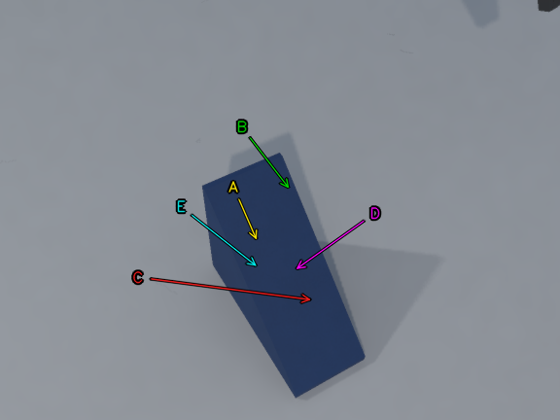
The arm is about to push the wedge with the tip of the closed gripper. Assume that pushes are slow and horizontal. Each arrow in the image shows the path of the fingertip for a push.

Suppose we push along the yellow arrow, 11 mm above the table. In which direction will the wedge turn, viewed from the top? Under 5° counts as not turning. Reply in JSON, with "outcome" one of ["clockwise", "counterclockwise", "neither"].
{"outcome": "neither"}
